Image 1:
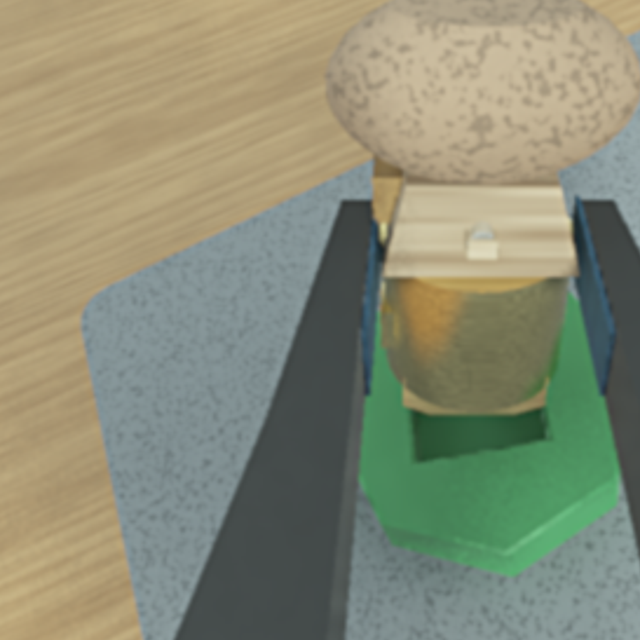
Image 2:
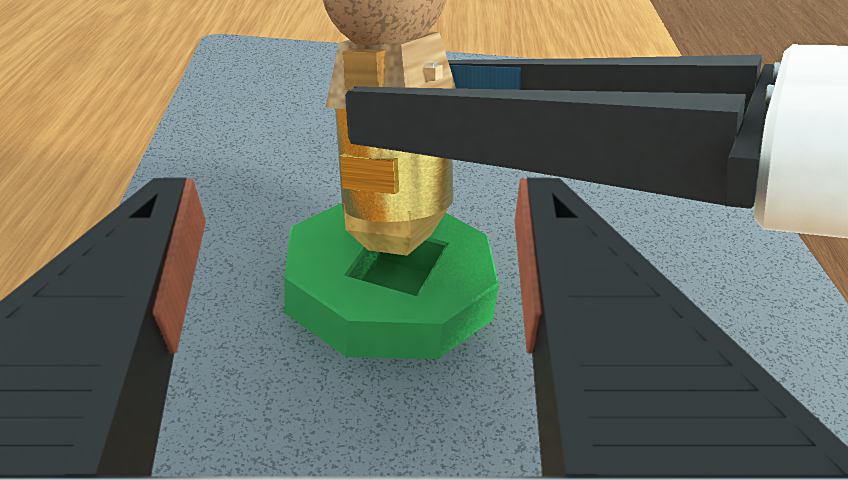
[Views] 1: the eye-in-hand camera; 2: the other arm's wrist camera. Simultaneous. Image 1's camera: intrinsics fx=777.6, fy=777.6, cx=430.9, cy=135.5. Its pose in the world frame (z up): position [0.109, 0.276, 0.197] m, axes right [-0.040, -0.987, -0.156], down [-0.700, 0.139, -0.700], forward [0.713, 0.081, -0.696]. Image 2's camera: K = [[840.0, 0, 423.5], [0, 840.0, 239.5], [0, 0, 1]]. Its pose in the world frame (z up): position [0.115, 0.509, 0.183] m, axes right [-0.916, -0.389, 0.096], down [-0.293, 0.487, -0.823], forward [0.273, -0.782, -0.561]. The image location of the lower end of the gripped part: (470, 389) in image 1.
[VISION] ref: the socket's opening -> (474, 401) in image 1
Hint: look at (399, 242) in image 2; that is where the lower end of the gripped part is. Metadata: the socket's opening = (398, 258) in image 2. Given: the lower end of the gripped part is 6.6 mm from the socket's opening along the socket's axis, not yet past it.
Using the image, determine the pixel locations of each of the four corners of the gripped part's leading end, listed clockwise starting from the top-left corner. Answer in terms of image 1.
(430, 365), (508, 365), (513, 414), (430, 414)
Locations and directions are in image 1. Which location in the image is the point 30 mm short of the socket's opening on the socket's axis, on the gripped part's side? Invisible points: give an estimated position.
(458, 338)
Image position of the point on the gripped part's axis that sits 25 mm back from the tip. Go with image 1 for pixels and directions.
(473, 314)
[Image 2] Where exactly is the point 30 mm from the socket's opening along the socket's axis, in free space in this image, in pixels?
(405, 182)
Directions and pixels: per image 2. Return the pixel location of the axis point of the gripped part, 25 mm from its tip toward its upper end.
(396, 171)
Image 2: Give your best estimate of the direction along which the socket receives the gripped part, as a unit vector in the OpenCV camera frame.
[-0.10, 0.82, 0.56]
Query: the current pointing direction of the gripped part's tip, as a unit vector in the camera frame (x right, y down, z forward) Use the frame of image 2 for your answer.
[0.03, 0.93, 0.36]
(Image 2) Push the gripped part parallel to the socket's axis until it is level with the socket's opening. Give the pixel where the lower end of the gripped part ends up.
(398, 258)
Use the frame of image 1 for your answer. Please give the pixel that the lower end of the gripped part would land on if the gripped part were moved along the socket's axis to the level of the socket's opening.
(473, 401)
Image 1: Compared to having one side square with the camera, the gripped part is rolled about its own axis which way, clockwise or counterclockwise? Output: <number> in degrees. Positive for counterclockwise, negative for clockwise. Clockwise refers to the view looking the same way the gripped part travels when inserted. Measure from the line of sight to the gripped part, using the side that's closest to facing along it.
4
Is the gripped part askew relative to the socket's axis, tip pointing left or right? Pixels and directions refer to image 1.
Left
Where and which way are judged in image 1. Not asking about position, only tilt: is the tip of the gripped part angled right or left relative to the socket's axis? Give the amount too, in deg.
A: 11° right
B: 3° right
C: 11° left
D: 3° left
C
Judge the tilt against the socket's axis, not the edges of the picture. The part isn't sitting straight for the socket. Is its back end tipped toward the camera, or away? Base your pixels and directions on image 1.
Away
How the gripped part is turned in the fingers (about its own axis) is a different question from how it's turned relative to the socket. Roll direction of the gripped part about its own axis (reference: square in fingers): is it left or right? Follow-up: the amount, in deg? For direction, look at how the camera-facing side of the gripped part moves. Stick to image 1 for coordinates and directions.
0°
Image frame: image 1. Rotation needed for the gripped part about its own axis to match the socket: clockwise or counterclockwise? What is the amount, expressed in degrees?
6° counterclockwise
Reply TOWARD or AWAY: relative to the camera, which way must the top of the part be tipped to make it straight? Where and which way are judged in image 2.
TOWARD
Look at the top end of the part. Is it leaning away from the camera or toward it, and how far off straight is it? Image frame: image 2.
Away from the camera, 13 degrees
